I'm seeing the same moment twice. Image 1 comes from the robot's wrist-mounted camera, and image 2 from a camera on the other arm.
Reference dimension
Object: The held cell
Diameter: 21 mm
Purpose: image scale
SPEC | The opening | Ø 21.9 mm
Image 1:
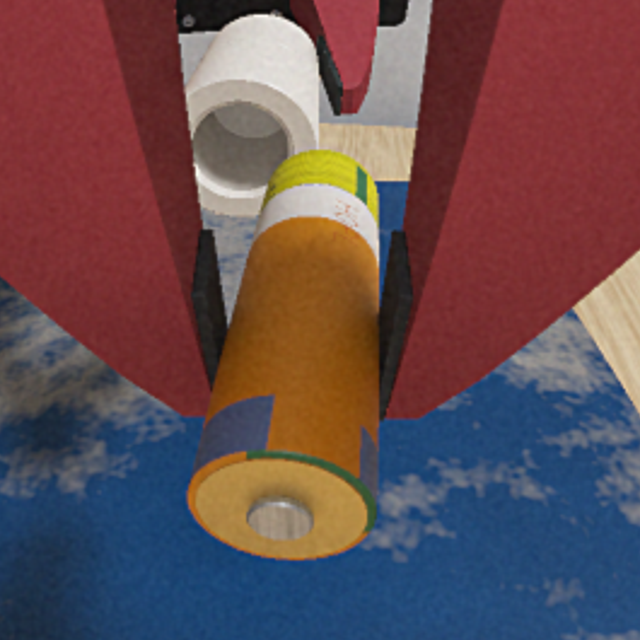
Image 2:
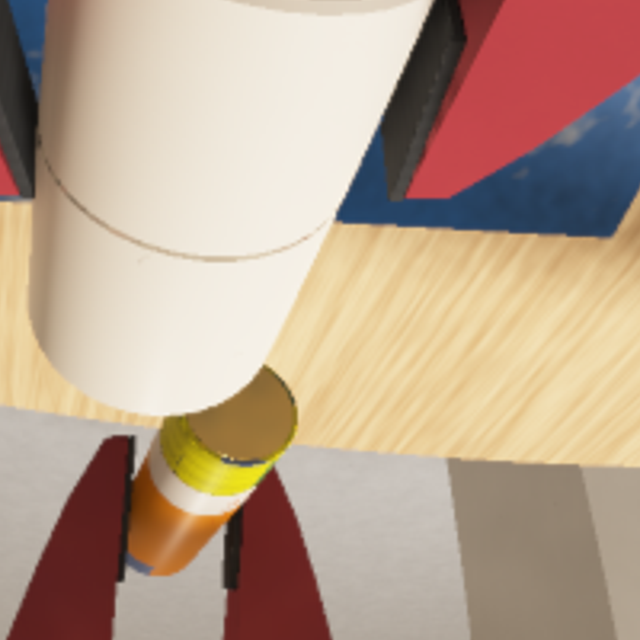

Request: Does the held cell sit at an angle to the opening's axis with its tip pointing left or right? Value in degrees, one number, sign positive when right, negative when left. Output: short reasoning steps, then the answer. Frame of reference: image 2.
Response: Tip at (239, 407)
50 mm back along its center line: (174, 507)
If it were straight, that would be at (187, 509)
The difference has a component of 13.1 px left
At about 4.65 px/mm, that's 13.1 / 4.65 = 2.8 mm
Its tail end leans asin(2.8 / 50) = 3° that way, so its tip points right
=> 3
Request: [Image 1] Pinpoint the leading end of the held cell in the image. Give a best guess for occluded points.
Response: (321, 198)
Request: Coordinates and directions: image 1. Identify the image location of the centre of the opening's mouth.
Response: (239, 151)
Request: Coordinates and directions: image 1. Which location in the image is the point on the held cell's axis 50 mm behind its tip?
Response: (297, 385)
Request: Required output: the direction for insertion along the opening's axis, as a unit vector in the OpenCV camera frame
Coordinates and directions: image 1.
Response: [0.05, -0.74, 0.67]
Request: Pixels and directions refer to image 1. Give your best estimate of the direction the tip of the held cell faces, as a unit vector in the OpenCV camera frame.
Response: [0.10, -0.74, 0.66]
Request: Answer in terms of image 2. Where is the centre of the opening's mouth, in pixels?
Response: (152, 304)
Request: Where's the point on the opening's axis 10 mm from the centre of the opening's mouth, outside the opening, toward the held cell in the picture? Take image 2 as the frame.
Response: (143, 340)
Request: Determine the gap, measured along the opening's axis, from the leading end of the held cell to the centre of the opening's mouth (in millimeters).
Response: 25.3 mm
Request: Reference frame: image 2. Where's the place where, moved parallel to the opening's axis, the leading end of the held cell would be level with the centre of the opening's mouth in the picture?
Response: (278, 328)
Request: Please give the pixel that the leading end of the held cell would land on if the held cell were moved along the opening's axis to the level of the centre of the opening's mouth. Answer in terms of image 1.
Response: (321, 145)
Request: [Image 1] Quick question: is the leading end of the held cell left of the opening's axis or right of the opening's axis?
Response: Right
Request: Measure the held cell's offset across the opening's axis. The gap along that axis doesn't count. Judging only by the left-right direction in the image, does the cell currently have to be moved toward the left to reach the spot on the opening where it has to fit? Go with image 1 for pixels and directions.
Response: Yes
